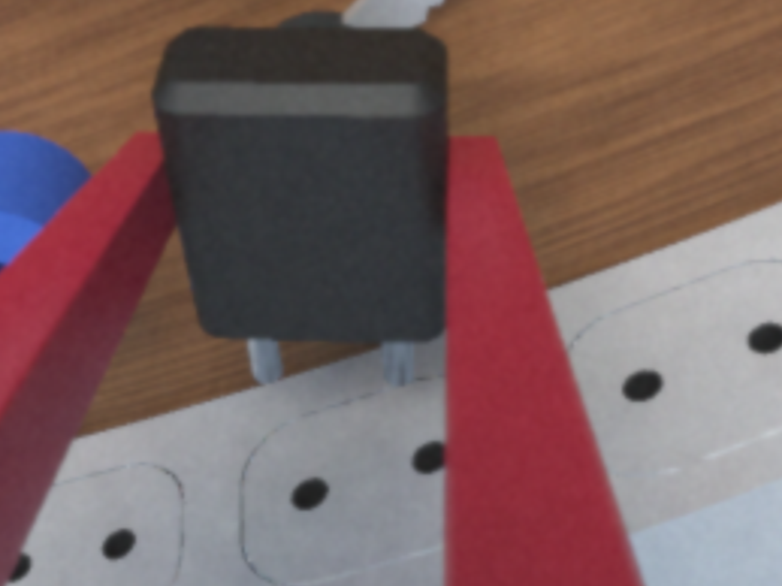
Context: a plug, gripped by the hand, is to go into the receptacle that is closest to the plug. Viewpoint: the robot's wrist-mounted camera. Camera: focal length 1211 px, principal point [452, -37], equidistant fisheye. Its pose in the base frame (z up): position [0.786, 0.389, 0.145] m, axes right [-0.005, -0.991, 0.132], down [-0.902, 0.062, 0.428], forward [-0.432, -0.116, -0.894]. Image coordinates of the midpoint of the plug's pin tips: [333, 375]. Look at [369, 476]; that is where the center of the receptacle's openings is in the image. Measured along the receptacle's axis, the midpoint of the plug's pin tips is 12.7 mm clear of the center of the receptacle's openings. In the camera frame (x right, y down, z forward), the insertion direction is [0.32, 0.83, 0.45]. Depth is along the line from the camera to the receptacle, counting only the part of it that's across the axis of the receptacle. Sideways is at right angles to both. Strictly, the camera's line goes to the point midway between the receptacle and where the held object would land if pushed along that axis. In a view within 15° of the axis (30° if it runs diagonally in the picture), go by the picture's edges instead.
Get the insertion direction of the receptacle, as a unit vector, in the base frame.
[-0.95, -0.32, 0.00]

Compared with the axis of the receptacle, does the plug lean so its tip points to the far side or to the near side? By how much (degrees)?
13.5° to the far side

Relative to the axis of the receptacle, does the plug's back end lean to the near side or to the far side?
Near side

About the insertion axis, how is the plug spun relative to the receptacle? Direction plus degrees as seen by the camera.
CW 8.9°

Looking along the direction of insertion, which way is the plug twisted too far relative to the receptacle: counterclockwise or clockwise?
clockwise

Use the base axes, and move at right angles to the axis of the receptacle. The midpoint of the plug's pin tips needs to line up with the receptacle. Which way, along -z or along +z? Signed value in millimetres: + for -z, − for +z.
-10

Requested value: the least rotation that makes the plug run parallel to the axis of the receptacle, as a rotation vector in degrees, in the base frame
[-3, 8, 18]

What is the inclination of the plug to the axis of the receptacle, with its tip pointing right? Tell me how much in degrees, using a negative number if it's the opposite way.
-14.1

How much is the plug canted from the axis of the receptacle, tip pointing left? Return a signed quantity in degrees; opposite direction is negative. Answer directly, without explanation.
+14.1

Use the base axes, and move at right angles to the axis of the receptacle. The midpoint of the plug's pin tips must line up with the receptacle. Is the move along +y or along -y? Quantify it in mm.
0 mm

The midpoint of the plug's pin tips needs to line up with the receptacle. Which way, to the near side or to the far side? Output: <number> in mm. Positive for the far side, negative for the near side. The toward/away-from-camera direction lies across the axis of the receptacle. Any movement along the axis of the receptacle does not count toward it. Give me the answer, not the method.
-9

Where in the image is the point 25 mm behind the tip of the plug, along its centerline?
[320, 260]

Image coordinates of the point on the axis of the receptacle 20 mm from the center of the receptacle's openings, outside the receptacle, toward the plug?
[315, 390]

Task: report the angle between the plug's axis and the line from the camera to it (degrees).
37.4

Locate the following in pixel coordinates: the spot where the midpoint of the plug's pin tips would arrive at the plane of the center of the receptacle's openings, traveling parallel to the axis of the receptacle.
[365, 428]
